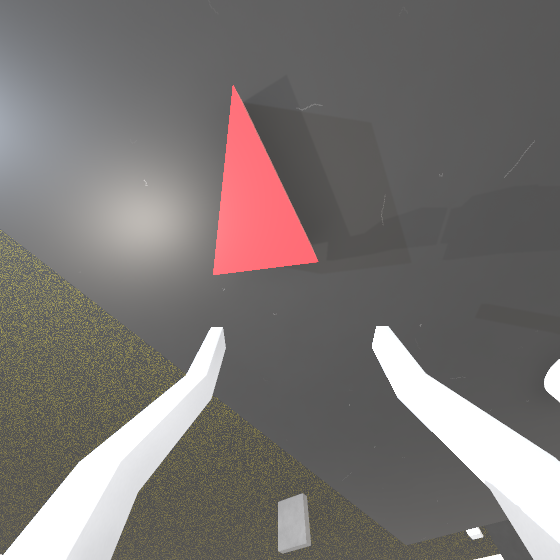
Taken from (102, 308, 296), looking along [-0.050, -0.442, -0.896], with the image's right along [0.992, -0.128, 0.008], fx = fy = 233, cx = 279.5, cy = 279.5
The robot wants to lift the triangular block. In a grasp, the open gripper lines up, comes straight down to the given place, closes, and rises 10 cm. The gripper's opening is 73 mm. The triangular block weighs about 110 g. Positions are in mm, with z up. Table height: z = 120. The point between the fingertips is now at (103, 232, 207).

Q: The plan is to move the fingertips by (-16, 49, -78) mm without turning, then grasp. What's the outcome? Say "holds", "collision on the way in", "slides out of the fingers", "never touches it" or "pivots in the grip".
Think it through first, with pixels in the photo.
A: Open fingertips: (208, 210) and (313, 210)
Their height above the table: 9 mm
Way in: clear.
The fingers overlap it by 26 mm from their tips.
Width at the pads: 50 mm
Once gripped, the pads press on it about 20° from head-on.
Weight: about 110 g
Center of mass: (258, 214), 2 mm horizontally from the middle of where it's gripped
The pads can hold that.
Answer: holds

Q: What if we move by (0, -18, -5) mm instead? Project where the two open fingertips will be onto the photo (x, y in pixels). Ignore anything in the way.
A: (233, 357) and (369, 356)

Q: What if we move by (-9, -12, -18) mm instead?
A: (220, 334) and (346, 333)

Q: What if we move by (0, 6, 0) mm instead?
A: (221, 328) and (374, 327)

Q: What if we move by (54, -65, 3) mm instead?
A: (339, 418) and (463, 417)
